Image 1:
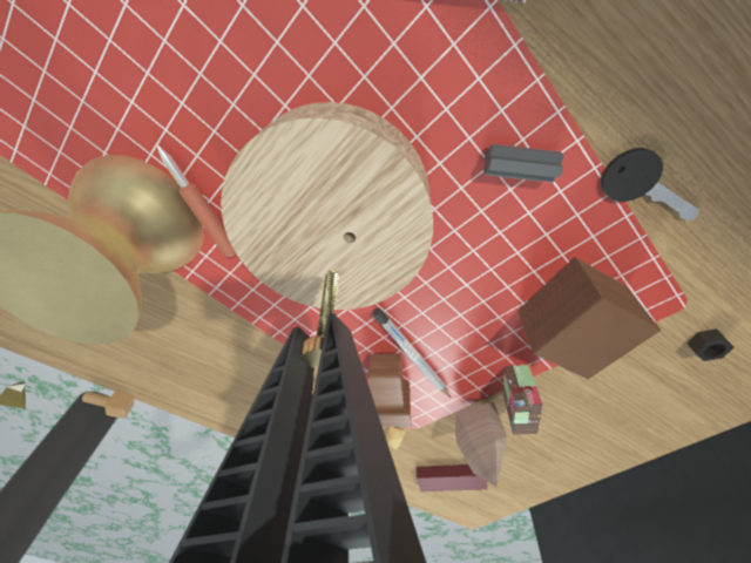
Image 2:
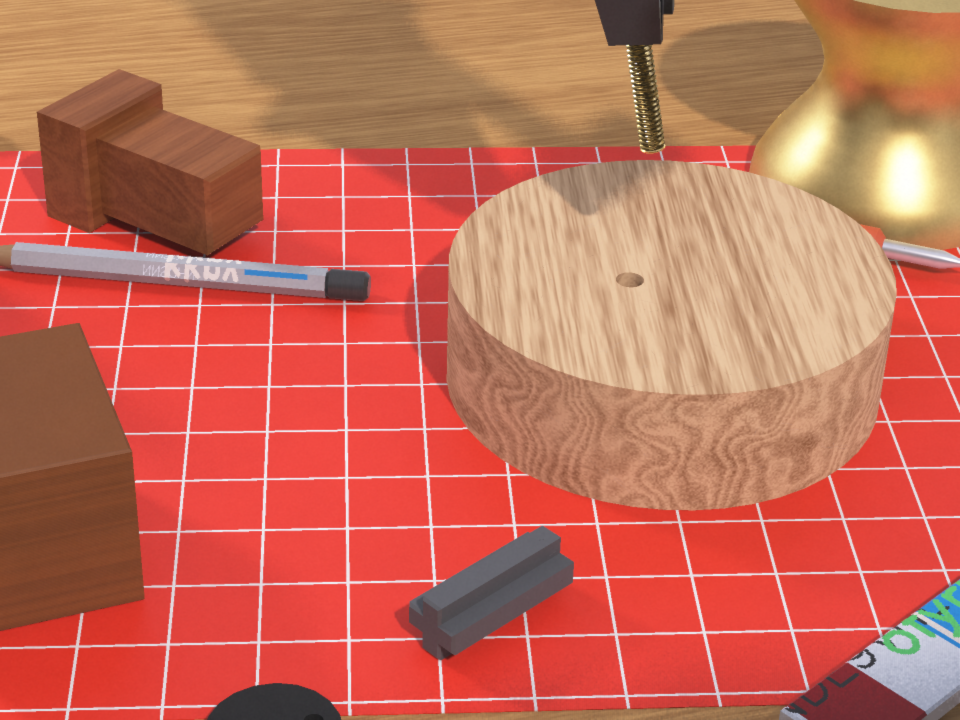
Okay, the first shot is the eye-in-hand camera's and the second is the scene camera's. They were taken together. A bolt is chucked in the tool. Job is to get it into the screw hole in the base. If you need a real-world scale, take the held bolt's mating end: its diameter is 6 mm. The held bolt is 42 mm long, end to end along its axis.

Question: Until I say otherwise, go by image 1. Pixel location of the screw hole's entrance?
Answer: (349, 237)
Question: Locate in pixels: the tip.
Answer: (332, 274)
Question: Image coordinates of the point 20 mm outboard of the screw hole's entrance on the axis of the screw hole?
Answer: (344, 259)
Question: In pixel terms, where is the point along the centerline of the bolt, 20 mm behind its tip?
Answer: (327, 311)
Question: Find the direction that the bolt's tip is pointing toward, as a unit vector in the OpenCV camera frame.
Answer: [0.03, -0.76, 0.65]
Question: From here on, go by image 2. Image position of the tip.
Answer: (652, 148)
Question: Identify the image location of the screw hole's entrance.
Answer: (629, 279)
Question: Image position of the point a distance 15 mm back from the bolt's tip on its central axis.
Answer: (644, 87)
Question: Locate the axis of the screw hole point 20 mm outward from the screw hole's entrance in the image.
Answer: (635, 206)
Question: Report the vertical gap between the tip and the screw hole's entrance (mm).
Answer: 34
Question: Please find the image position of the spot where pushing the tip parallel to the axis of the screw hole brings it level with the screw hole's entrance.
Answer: (642, 276)
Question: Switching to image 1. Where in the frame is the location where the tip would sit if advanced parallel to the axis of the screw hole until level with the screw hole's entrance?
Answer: (343, 235)
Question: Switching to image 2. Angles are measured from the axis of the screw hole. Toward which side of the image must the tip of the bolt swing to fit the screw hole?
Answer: Left
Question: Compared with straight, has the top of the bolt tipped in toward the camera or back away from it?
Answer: It has tipped 4.9 degrees back away from the camera.
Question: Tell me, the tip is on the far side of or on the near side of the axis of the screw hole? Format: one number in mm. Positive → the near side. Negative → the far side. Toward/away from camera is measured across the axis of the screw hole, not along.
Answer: -2
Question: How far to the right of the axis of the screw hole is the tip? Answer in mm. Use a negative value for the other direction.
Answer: 3
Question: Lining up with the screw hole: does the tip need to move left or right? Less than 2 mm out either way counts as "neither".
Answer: Left
